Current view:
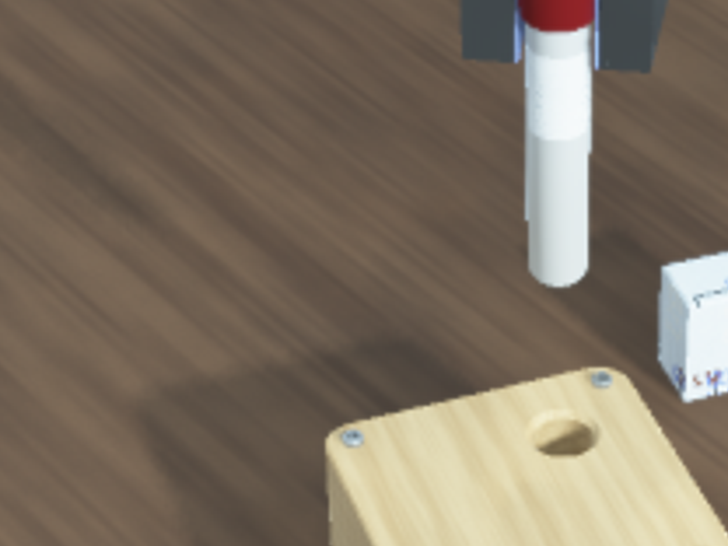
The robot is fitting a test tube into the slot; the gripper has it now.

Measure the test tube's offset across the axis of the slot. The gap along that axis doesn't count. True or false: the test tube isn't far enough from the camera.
False
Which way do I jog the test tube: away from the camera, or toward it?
toward
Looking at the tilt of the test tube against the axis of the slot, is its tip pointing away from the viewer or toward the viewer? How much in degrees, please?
away, 6 deg
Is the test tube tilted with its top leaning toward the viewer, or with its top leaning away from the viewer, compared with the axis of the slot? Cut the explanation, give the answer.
toward
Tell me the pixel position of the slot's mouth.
[563, 433]
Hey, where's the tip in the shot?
[557, 268]
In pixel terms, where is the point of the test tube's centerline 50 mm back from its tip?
[557, 45]
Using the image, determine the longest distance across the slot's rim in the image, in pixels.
62 px
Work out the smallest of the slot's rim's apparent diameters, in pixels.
40 px
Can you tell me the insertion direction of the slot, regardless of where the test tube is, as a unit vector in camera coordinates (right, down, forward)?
[-0.02, 0.72, 0.69]
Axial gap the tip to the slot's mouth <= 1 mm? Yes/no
no
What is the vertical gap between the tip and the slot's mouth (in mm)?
36.4 mm
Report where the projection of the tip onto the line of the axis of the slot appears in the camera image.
[564, 277]
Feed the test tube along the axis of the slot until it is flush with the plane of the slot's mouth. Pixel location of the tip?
[556, 423]
